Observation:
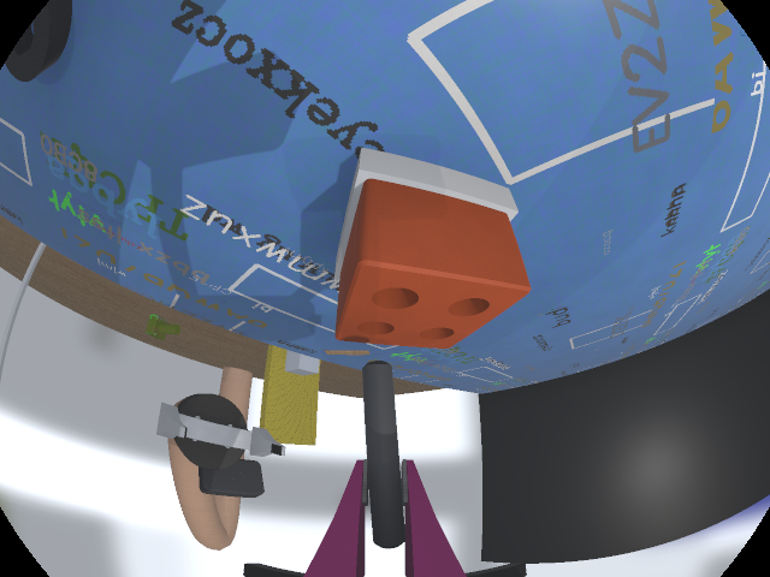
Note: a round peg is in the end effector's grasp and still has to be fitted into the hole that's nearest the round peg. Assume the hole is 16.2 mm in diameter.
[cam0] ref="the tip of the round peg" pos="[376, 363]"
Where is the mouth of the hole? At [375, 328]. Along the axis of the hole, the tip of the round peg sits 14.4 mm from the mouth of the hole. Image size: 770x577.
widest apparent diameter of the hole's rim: 37 px
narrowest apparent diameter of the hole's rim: 13 px
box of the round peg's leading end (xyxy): [366, 360, 387, 365]
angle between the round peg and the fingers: 23 deg
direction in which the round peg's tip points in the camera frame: [-0.07, -0.86, 0.50]
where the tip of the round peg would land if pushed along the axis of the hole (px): [377, 332]
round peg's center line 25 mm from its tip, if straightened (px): [376, 420]

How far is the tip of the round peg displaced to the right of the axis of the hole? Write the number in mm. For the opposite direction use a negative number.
+0.6

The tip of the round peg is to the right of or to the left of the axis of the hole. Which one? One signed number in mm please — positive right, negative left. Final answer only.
+0.6

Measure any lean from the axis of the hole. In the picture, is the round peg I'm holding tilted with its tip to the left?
Yes

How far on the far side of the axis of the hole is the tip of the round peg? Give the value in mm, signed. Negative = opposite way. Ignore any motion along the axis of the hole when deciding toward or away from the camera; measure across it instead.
+5.3

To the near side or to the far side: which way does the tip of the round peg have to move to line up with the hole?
near side

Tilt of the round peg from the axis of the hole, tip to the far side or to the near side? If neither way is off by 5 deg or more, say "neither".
neither
